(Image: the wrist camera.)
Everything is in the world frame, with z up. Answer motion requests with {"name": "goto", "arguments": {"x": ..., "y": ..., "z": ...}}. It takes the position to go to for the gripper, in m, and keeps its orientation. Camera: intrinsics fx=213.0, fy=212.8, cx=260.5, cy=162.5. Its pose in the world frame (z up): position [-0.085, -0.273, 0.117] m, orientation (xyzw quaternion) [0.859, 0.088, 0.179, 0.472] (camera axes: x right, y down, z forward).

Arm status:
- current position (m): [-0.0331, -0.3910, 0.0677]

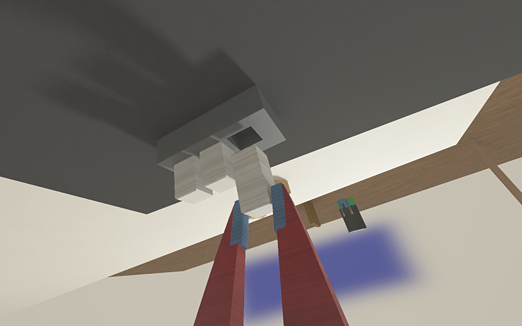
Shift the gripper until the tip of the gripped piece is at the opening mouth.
{"name": "goto", "arguments": {"x": -0.0332, "y": -0.3909, "z": 0.0539}}
